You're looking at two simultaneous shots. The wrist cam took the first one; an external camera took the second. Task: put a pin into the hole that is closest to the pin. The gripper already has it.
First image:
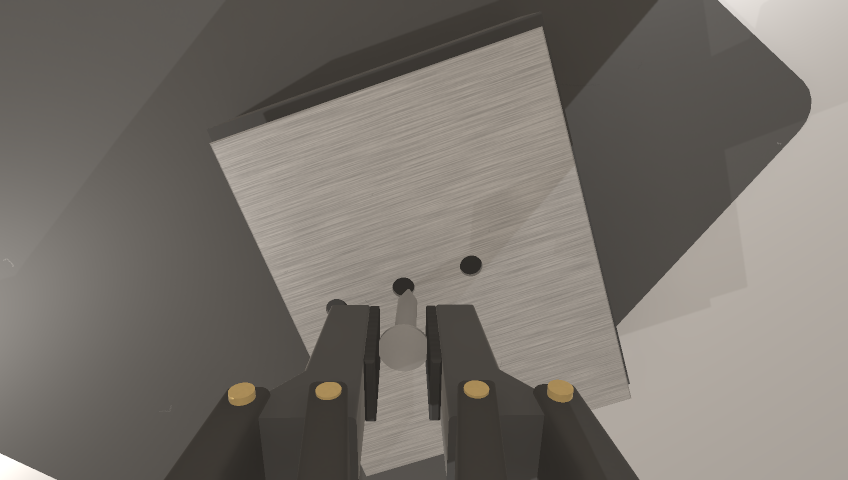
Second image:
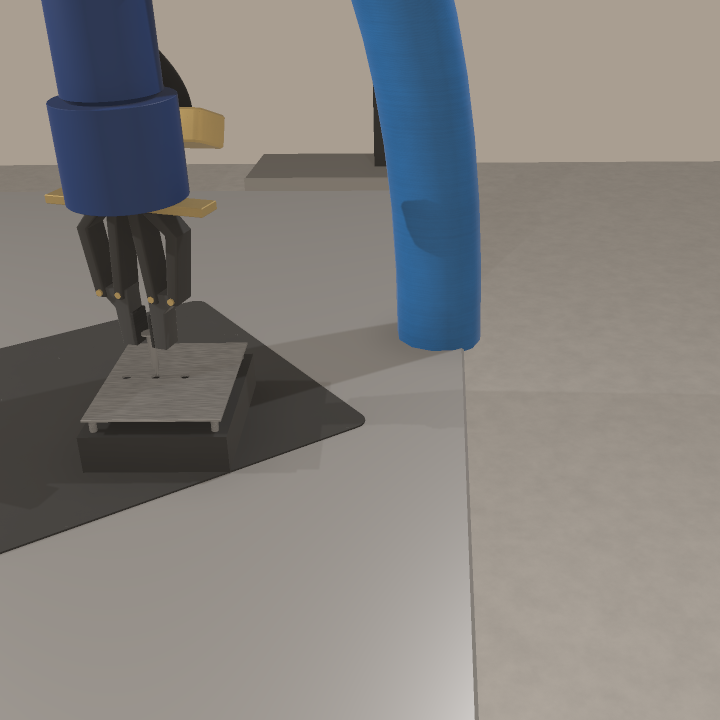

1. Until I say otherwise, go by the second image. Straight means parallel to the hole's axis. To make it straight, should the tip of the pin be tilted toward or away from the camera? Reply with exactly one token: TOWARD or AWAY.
AWAY

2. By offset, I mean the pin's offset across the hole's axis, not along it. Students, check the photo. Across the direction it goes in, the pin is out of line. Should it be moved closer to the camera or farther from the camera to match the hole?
Farther

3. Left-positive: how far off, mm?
-1 mm

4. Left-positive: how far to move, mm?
1 mm

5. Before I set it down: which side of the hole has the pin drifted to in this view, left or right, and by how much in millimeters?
Right, 1 millimeter

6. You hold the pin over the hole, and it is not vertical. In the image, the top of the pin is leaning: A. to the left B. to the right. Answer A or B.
A

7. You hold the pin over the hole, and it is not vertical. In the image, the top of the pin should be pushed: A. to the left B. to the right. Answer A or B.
B
